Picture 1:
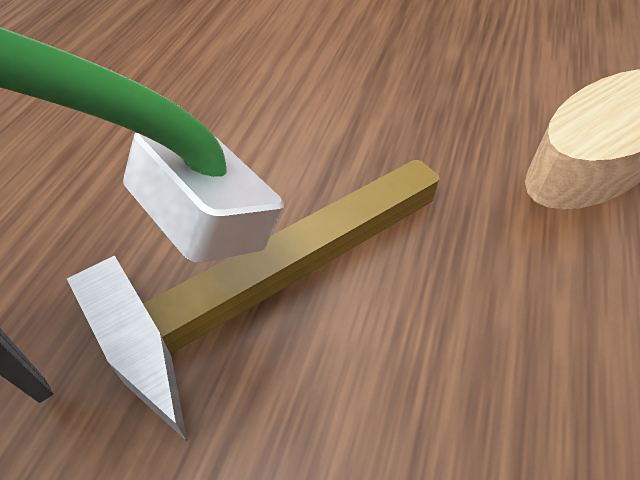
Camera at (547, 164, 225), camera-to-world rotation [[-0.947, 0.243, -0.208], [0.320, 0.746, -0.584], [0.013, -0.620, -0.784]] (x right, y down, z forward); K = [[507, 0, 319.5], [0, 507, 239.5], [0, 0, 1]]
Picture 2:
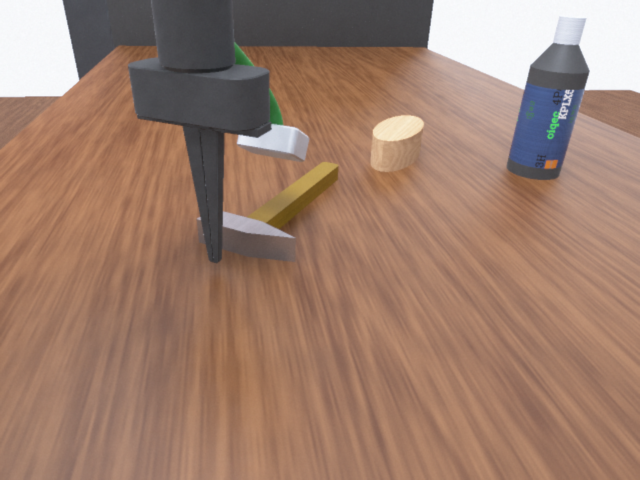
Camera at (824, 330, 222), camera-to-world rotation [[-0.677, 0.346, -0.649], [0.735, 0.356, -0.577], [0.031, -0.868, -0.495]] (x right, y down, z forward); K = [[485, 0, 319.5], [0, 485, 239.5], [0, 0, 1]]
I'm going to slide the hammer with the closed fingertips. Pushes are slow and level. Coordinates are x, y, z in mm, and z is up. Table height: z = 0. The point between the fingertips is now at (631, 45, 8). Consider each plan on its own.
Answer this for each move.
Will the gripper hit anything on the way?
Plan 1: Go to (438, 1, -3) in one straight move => Yes.
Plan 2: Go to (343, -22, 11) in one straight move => Yes.
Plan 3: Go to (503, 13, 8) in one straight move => Yes.
